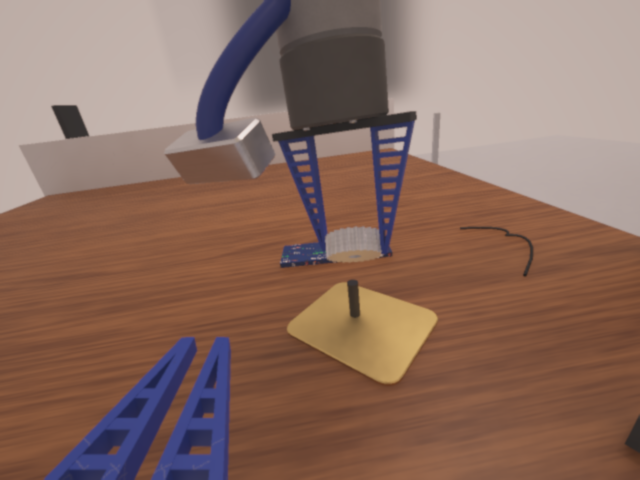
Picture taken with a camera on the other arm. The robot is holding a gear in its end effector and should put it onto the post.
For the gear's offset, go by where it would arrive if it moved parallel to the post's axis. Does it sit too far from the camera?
No.

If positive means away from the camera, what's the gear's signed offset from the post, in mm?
-2.9 mm

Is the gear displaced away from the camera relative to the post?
No

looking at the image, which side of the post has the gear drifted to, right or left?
right

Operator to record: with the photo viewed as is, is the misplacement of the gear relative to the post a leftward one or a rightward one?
Rightward

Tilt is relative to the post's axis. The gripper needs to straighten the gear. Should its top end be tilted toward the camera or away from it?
toward

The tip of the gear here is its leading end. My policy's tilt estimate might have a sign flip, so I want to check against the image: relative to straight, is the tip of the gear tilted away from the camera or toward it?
The tip is tilted toward the camera.

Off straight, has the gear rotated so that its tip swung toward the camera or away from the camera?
Toward the camera
